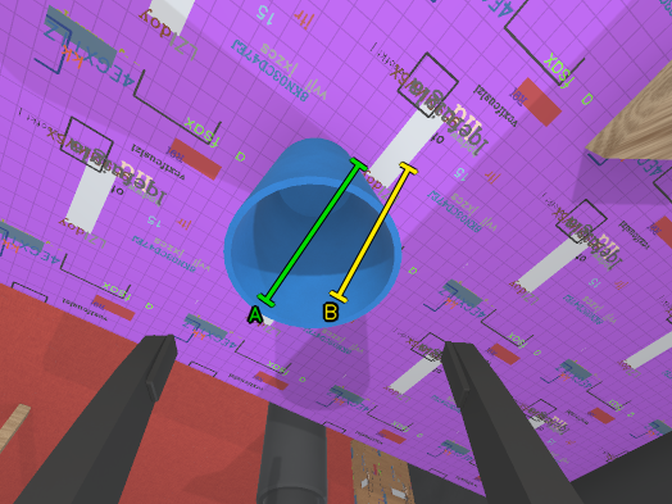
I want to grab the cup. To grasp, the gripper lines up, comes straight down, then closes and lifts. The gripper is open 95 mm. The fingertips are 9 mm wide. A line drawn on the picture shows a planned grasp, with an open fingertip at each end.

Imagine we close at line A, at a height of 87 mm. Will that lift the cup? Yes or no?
Yes
